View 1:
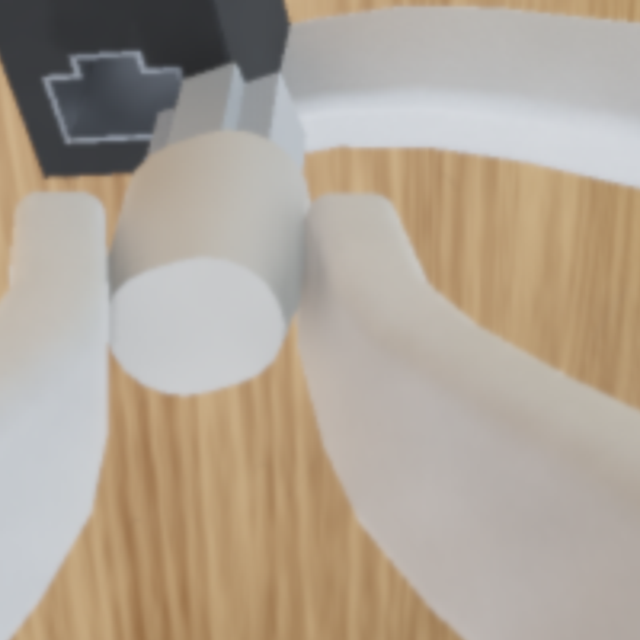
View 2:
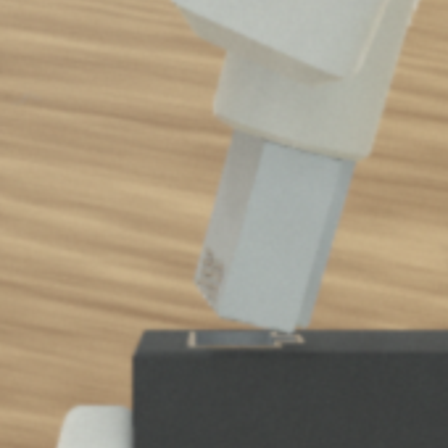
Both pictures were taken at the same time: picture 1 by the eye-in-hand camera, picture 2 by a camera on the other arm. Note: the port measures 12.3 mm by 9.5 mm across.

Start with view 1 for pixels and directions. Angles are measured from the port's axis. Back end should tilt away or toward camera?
away
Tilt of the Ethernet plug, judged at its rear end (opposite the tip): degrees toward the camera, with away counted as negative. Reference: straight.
17°
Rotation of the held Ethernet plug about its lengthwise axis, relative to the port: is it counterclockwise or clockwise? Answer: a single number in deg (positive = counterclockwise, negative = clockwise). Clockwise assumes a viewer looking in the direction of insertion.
+12
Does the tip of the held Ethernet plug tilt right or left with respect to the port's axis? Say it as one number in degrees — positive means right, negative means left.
0
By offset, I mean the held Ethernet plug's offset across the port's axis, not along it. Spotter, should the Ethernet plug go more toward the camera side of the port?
No
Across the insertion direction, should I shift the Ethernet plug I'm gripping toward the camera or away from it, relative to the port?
I should shift it away from the camera.
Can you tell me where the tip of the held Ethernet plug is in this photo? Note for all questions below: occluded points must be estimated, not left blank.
(232, 122)
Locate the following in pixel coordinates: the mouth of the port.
(121, 105)
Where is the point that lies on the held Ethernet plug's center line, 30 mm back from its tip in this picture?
(199, 296)
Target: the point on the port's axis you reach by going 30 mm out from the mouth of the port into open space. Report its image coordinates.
(49, 345)
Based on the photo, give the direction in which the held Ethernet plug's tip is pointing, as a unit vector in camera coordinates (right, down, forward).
[0.16, -0.50, 0.85]
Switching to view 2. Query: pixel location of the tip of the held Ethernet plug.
(240, 308)
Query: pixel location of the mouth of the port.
(233, 339)
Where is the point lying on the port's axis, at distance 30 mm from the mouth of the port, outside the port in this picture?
(234, 8)
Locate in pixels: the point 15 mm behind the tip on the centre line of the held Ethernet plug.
(288, 137)
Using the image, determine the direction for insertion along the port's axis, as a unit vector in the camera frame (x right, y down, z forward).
[0.00, 0.98, 0.17]
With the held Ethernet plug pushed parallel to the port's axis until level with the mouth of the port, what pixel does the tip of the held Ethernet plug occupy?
(240, 352)
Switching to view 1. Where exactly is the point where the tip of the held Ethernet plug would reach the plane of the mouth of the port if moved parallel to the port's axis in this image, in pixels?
(239, 94)
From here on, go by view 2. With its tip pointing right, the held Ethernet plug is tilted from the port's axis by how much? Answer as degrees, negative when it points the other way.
-15
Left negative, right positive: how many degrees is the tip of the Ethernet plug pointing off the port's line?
-15°
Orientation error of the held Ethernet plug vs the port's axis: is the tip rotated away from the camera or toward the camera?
Away
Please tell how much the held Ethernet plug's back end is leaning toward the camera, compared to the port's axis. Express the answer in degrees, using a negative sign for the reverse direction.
+7
